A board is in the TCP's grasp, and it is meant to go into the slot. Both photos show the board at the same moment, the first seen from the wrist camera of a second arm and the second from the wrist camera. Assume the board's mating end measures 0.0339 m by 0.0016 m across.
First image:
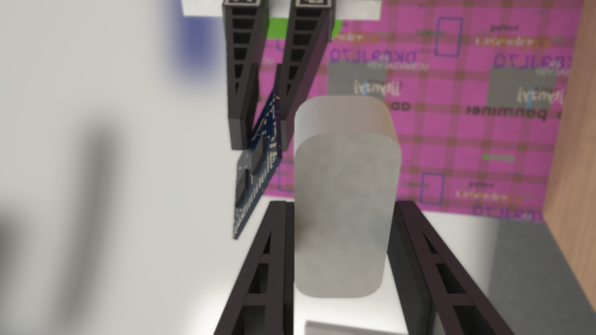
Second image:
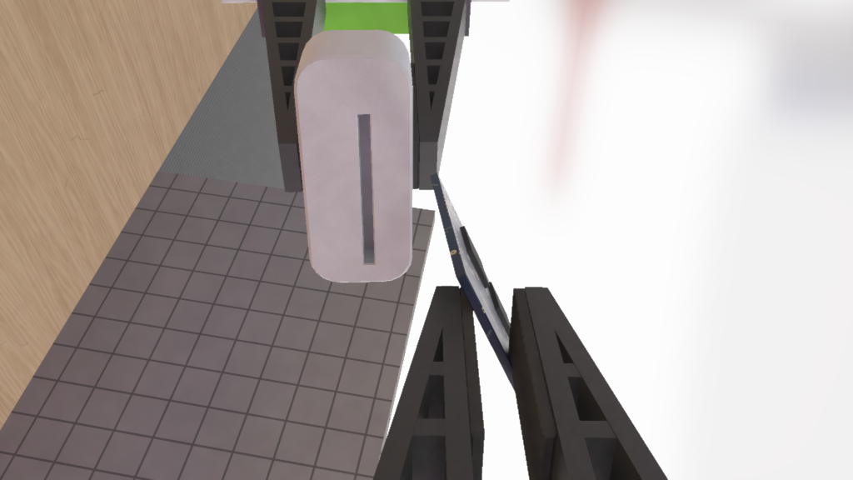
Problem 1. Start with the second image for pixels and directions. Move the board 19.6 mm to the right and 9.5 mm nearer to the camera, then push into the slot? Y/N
No. That move goes the wrong way. Tilt the board's back end 3° to the left and 3° further from the camera, pivoting on its leading end. Twist it 24° clockwise, as seen from its back end. Shift the board 19.6 mm to the left and 9.5 mm nearer to the camera. Then guide it straight in.
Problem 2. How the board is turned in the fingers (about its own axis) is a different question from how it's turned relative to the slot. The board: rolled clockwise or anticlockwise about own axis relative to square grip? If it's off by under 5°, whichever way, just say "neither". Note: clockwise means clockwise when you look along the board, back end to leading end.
Anticlockwise
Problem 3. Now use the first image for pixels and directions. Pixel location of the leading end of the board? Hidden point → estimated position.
x=255, y=201
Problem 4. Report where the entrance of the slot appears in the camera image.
x=330, y=192
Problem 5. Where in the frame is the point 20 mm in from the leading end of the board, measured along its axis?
x=256, y=157
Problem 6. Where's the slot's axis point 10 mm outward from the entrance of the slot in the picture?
x=328, y=169
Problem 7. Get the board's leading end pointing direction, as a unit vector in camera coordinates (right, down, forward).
[0.05, 0.64, -0.77]
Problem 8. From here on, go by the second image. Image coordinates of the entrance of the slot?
x=366, y=194
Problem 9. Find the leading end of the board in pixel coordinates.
x=466, y=241
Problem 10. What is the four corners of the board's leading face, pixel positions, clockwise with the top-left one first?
x=429, y=175, x=437, y=172, x=499, y=300, x=492, y=303
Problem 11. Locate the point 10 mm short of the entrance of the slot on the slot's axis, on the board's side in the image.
x=365, y=219
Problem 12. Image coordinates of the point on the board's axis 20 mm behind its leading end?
x=483, y=296
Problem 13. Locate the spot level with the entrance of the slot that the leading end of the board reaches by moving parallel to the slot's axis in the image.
x=463, y=226
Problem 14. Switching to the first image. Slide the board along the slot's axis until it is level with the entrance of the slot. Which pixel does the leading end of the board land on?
x=254, y=215
